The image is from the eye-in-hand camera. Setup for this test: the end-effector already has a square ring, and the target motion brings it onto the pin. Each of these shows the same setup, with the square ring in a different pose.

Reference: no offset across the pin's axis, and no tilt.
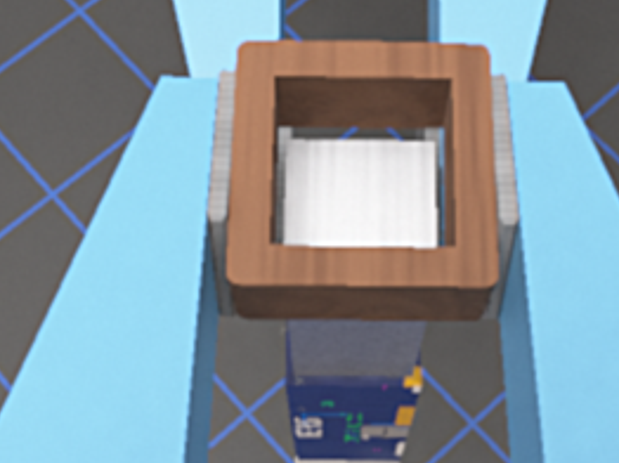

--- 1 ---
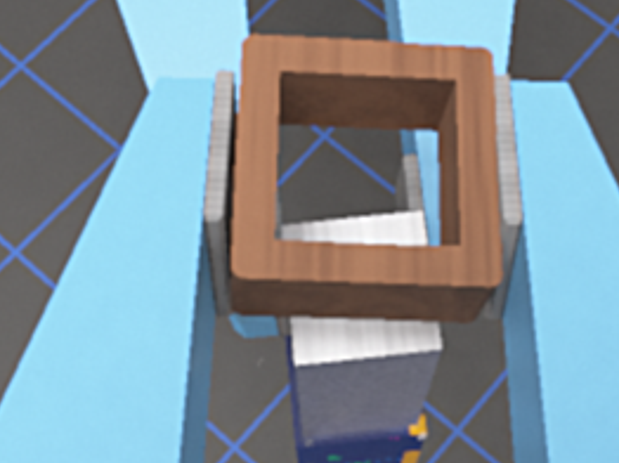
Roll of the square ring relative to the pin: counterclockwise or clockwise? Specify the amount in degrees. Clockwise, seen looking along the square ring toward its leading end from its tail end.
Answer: clockwise, 7°
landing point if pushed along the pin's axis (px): [354, 235]
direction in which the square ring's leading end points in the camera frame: [-0.10, 0.38, 0.92]
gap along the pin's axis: 10.0 mm

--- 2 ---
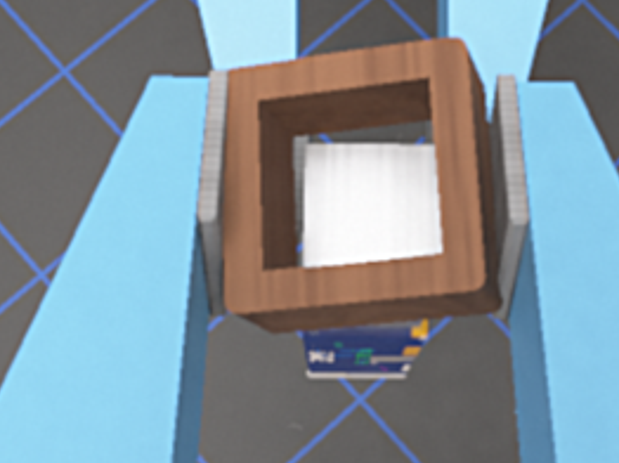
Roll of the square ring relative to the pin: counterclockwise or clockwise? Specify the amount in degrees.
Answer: counterclockwise, 4°
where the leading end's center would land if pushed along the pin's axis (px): [372, 229]
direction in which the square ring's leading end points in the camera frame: [0.24, 0.27, 0.93]
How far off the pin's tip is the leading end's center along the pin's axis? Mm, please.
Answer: Hard to tell from nearly end-on: about 0 to 15 mm. A side view would settle it.

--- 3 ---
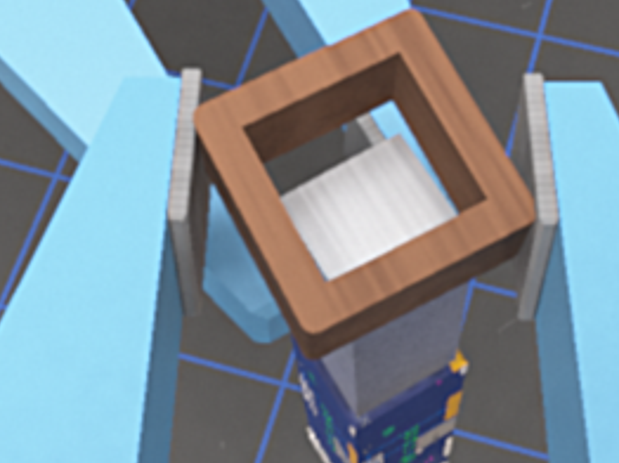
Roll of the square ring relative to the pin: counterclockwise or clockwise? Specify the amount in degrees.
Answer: clockwise, 3°
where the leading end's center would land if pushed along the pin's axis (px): [360, 230]
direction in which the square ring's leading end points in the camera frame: [-0.03, 0.34, 0.94]
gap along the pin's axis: 6.8 mm

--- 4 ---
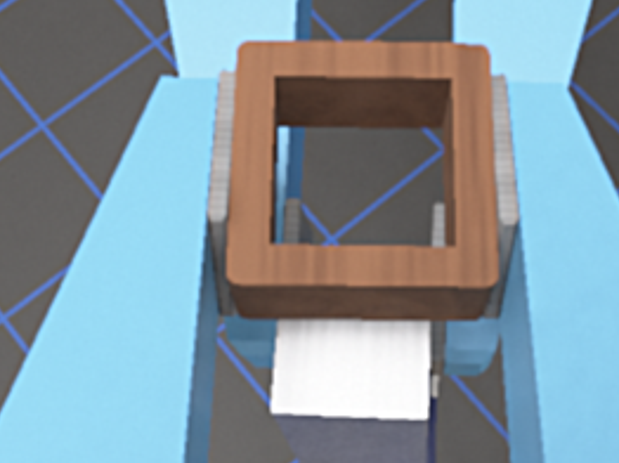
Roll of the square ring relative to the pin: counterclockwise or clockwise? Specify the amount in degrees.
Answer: counterclockwise, 3°
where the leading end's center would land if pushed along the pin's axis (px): [362, 220]
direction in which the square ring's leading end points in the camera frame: [-0.02, 0.37, 0.93]
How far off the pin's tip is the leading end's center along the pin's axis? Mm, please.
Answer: Hard to tell from nearly end-on: about 0 to 7 mm. A side view would settle it.

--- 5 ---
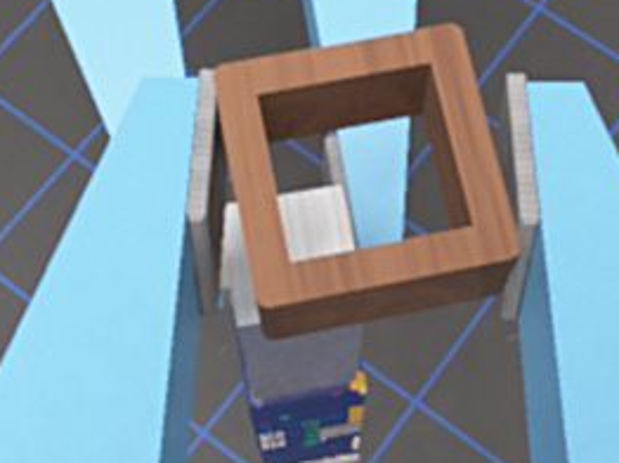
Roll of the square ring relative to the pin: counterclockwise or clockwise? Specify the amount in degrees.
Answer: counterclockwise, 1°
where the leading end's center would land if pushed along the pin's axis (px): [354, 278]
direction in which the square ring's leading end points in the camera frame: [-0.02, 0.37, 0.93]
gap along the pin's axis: 26.4 mm

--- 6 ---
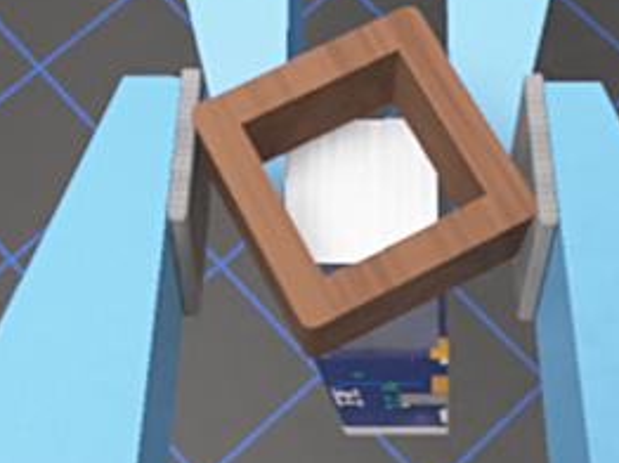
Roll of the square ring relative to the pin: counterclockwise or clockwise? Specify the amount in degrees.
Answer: counterclockwise, 29°
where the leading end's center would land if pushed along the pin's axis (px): [360, 208]
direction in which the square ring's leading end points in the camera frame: [-0.02, 0.37, 0.93]
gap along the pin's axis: 1.3 mm

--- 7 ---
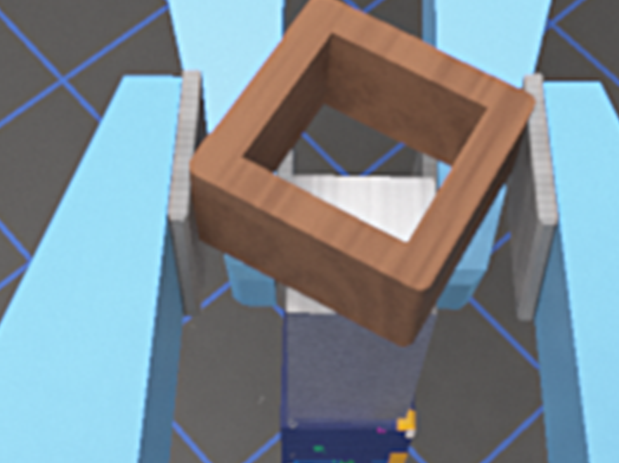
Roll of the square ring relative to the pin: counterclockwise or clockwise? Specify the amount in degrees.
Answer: clockwise, 29°
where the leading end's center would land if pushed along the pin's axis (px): [353, 228]
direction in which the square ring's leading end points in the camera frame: [-0.09, 0.53, 0.84]
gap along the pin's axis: 7.5 mm
